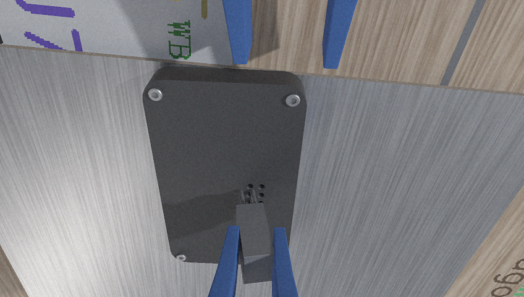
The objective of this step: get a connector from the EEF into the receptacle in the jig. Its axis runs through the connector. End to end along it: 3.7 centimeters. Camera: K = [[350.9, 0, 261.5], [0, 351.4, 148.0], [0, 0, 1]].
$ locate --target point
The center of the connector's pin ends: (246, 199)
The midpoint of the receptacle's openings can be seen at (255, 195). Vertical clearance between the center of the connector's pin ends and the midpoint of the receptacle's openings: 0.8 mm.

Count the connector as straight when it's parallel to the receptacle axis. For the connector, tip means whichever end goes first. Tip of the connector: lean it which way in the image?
Right
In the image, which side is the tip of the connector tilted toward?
Left
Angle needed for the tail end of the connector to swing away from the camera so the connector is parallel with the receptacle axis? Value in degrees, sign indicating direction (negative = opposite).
+1
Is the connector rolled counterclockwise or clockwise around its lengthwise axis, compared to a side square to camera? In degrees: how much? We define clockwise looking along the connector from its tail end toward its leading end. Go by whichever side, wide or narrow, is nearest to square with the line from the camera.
clockwise, 8°
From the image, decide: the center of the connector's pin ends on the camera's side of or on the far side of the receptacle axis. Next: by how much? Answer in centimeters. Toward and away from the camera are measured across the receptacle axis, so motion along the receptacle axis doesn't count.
far side, 0.25 cm
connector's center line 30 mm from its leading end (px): (255, 255)
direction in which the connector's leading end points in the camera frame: [-0.16, -0.58, 0.80]
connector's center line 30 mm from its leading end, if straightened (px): (242, 256)
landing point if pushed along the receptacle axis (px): (246, 198)
